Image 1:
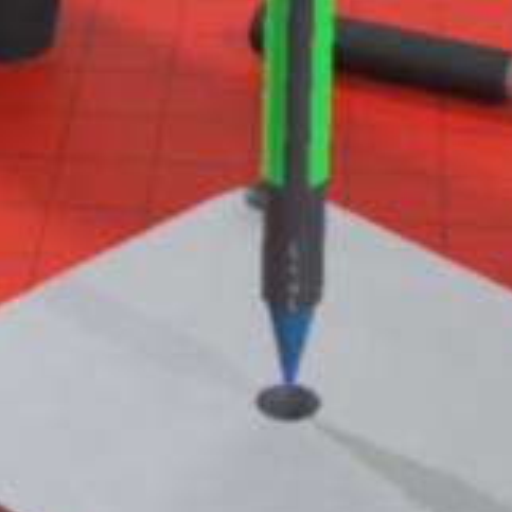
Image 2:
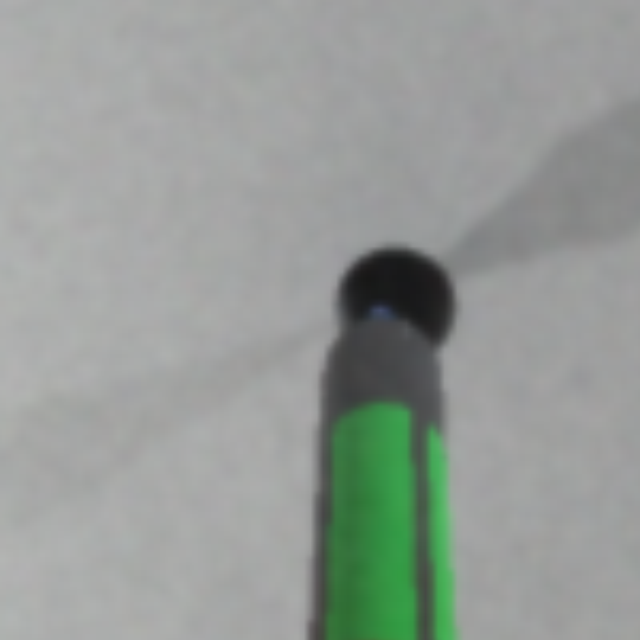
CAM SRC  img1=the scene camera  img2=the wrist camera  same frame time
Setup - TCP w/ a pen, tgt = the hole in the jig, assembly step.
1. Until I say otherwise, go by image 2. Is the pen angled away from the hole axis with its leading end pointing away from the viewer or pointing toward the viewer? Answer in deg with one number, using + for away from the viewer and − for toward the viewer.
1
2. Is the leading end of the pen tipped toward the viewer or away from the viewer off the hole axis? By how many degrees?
1° away
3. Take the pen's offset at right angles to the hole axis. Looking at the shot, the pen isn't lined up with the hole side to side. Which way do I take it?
Right
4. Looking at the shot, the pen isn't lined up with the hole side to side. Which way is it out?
Left
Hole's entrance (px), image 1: [288, 402]
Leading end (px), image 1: [289, 389]
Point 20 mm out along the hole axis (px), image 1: [294, 260]
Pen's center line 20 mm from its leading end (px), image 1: [293, 247]
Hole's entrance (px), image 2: [395, 308]
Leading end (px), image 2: [381, 314]
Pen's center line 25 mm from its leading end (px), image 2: [381, 439]
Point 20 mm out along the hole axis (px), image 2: [396, 408]
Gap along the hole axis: 2.5 mm
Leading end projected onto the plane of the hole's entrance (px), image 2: [381, 303]
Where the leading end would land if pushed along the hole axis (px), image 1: [288, 406]
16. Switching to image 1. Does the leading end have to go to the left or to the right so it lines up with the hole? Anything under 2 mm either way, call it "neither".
neither
